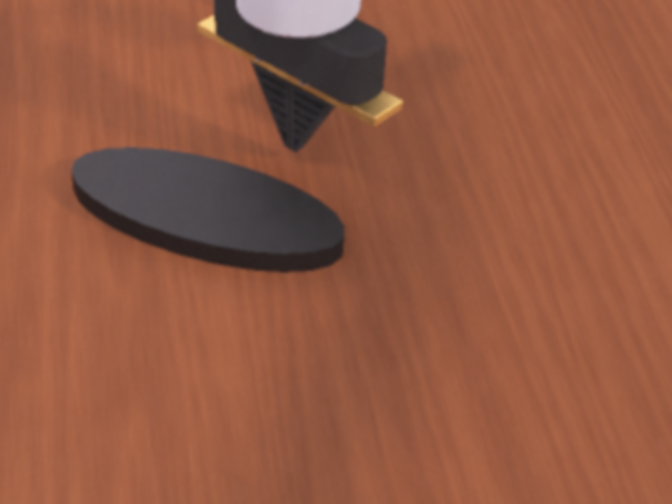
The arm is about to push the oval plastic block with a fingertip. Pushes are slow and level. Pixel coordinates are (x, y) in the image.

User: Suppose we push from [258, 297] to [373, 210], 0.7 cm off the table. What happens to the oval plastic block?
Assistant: It slides, and turns counterclockwise by about 20° (seen from above).

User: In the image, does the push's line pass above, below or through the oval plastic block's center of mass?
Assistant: Below it

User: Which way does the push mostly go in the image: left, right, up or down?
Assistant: right
